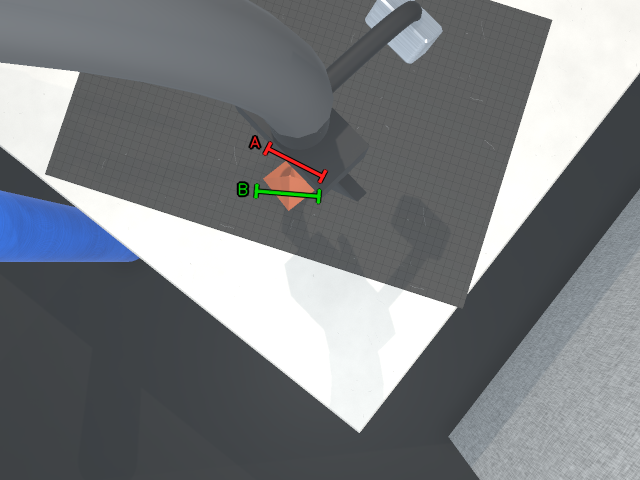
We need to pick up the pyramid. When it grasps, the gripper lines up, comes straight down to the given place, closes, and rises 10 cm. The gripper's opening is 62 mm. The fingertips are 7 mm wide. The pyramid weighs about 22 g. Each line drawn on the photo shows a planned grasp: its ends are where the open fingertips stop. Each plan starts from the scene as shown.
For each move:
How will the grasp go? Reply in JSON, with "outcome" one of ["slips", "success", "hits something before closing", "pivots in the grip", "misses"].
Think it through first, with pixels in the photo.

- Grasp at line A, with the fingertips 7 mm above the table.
Open fingertips: [267, 148] and [322, 176]
Way in: clear.
The fingers overlap it by 12 mm from their tips.
They meet a corner or a slope.
That's too steep for friction to hold.
Answer: {"outcome": "slips"}

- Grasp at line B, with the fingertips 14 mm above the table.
Open fingertips: [256, 191] and [318, 196]
Way in: clear.
The fingers overlap it by 13 mm from their tips.
They meet a corner or a slope.
That's too steep for friction to hold.
Answer: {"outcome": "slips"}
